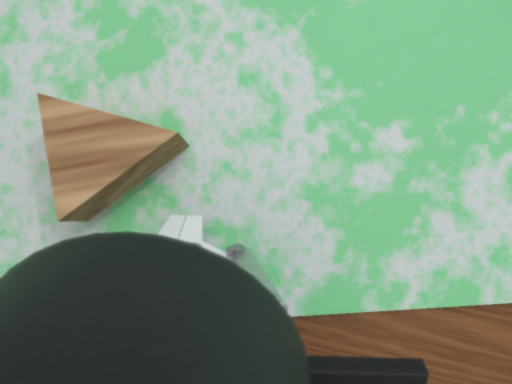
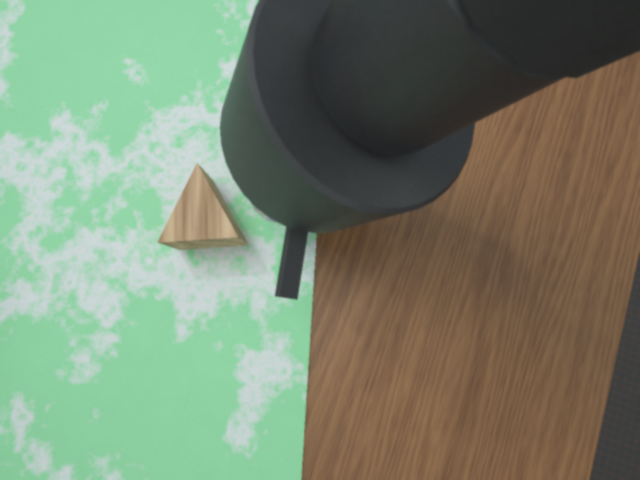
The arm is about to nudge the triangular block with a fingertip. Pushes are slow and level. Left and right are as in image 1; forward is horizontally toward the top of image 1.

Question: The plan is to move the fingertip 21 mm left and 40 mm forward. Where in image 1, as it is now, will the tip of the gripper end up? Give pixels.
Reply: [131, 133]

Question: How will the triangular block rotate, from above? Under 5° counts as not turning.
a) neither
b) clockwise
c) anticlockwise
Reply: c
